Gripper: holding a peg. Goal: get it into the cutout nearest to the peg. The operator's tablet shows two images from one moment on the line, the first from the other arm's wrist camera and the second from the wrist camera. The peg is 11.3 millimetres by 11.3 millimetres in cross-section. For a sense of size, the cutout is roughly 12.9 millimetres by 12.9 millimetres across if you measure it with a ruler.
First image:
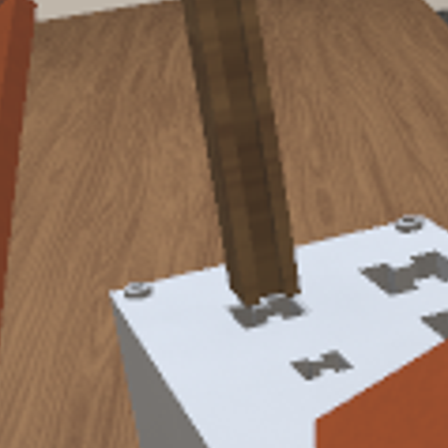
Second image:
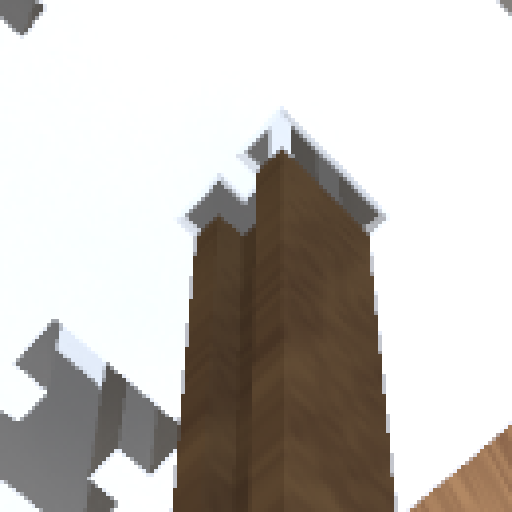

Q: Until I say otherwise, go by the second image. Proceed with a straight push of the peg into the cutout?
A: Yes. It's lined up and straight, so push it straight in.
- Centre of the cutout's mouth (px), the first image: [267, 309]
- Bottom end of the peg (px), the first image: [265, 293]
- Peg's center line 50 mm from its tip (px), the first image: [225, 44]
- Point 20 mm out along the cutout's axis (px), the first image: [252, 214]
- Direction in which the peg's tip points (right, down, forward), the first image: [0.16, 0.93, 0.32]
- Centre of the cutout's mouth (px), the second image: [282, 217]
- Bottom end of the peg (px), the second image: [282, 233]
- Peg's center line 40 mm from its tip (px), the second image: [283, 461]
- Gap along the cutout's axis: 3.4 mm
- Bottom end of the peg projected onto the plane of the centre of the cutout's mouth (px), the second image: [282, 217]
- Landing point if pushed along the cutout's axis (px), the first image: [267, 309]
